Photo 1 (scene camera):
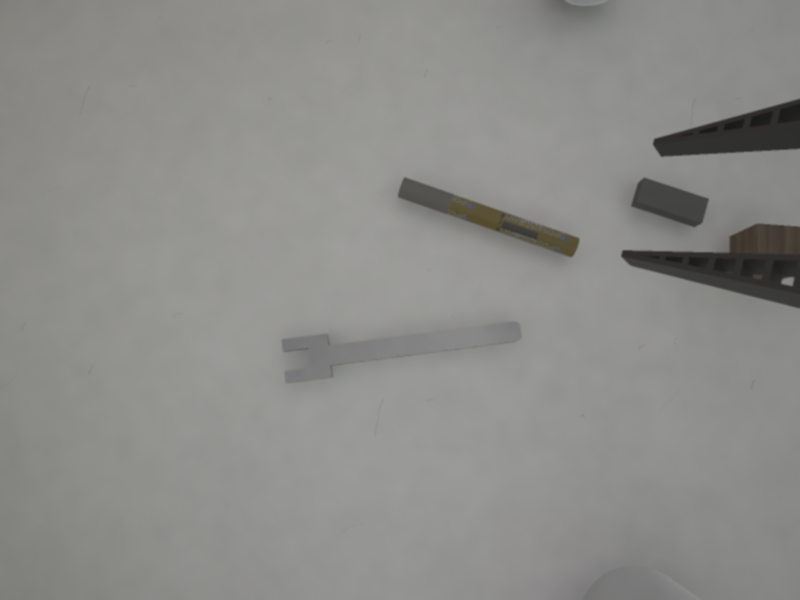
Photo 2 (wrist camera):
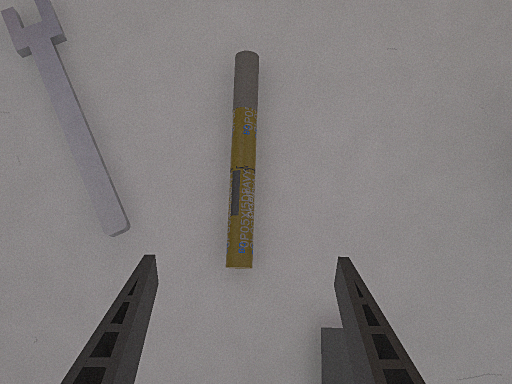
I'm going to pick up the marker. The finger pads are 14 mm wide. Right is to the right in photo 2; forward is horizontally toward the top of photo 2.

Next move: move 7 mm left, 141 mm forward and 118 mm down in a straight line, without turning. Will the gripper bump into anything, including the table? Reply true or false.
true
